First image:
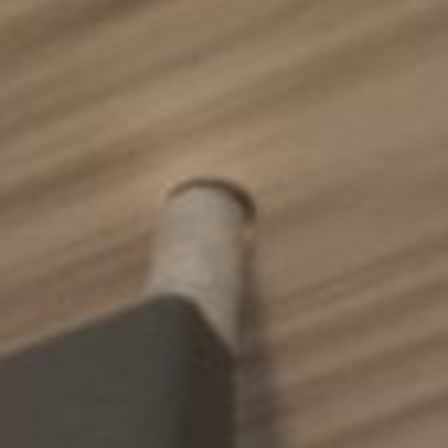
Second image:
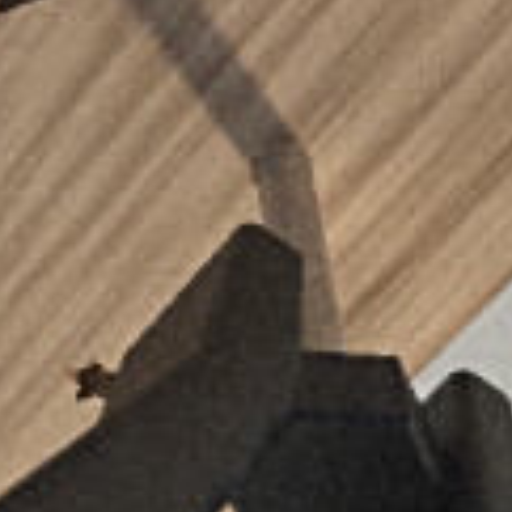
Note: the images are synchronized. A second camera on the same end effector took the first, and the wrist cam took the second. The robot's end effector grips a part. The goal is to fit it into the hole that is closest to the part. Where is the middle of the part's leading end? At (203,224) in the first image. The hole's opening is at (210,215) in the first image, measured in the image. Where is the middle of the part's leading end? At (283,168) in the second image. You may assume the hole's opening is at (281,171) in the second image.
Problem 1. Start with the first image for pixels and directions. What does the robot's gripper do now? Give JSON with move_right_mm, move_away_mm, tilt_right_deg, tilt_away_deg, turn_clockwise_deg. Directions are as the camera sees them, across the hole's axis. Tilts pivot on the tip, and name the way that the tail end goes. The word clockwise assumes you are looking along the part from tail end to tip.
{"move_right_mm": 0.4, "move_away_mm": -0.4, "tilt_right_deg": 2, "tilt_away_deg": 4, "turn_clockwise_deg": 0}
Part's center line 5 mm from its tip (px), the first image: (195,276)
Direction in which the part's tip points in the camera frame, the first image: [0.06, -0.55, 0.83]
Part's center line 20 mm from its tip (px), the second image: (305,307)
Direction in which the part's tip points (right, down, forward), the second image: [-0.11, -0.47, 0.87]
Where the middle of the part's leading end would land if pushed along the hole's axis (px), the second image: (283,166)
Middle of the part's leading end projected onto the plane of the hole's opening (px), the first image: (203,220)
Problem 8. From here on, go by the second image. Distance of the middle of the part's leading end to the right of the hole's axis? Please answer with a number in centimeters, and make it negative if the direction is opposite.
0.02
